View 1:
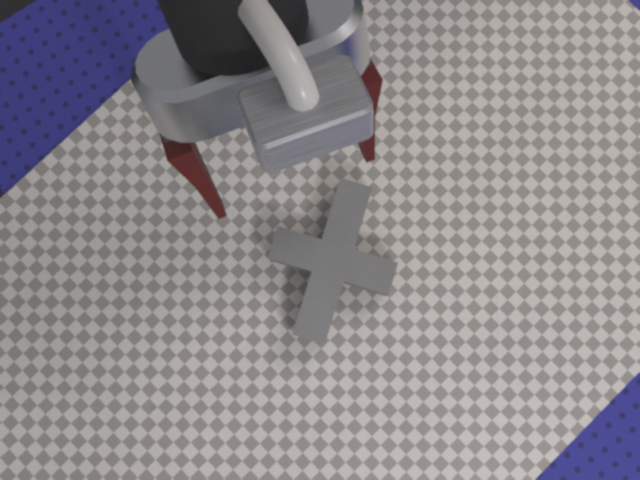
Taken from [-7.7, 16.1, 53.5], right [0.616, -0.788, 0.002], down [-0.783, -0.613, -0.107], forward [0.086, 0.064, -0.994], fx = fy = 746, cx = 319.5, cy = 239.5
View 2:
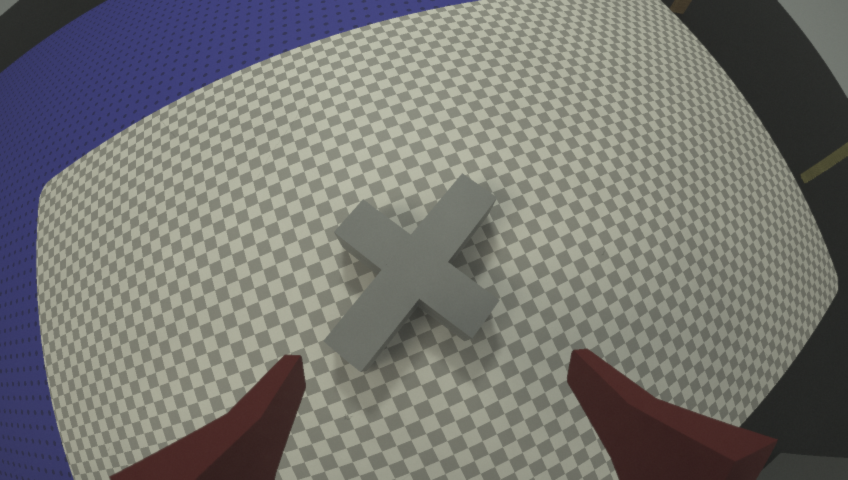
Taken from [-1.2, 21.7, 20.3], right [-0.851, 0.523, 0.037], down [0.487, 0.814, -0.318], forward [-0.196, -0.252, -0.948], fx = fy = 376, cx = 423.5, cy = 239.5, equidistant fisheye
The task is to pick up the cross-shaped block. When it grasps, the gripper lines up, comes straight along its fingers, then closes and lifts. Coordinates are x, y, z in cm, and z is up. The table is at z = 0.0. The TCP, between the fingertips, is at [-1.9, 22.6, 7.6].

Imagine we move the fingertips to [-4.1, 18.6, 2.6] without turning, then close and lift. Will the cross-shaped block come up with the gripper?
No

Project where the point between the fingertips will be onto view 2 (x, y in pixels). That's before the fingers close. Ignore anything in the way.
[427, 276]

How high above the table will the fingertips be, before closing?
2.6 cm

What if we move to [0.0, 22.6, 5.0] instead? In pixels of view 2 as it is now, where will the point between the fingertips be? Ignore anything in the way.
[394, 395]

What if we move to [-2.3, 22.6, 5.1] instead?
[443, 366]

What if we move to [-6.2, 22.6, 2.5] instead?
[506, 321]

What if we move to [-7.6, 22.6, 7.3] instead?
[566, 286]
